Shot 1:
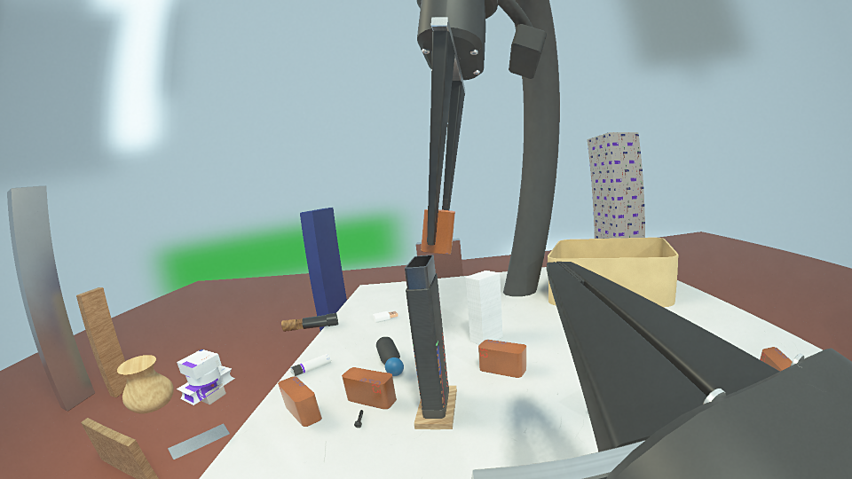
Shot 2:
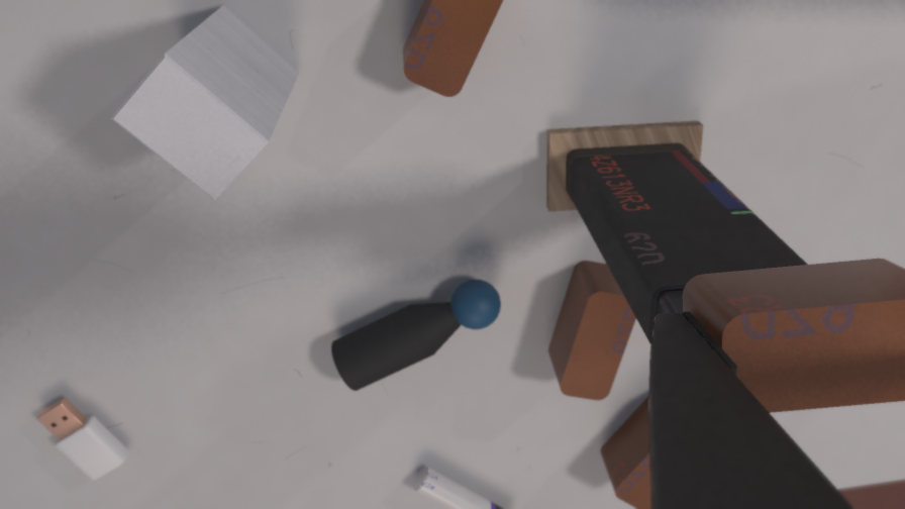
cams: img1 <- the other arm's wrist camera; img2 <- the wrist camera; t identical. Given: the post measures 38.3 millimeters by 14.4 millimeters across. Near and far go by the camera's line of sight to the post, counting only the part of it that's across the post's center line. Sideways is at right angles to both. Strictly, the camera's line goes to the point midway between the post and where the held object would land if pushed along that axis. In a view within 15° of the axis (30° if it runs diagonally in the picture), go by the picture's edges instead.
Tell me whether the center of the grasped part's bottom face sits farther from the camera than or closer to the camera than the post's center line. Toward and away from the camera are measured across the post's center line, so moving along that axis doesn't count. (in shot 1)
Closer
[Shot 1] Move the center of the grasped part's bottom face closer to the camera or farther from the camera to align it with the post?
Farther
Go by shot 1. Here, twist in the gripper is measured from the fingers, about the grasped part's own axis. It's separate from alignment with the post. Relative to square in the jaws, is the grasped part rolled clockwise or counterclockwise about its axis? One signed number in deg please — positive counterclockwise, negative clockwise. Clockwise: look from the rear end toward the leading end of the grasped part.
+5.4
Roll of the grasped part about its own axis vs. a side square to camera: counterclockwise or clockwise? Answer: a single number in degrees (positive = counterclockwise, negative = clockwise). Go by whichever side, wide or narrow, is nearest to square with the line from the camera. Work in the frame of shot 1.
-2.7
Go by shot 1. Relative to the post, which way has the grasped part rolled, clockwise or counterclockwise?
Counterclockwise
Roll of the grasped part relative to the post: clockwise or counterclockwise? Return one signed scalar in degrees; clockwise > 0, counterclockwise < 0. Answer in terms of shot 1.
-2.7
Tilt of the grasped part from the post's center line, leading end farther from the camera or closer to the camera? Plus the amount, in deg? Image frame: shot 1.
Closer, 1.5°
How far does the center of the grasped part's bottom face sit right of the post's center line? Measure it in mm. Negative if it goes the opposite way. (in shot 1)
+12
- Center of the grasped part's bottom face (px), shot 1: (437, 248)
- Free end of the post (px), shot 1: (420, 261)
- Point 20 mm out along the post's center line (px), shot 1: (416, 231)
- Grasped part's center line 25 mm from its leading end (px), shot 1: (441, 210)
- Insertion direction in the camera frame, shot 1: [0.11, 0.98, 0.14]
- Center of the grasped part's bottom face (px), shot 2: (789, 310)
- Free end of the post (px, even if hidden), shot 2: (762, 345)
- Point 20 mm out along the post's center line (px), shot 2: (804, 399)
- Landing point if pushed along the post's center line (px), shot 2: (773, 292)
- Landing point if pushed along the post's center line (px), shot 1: (438, 259)
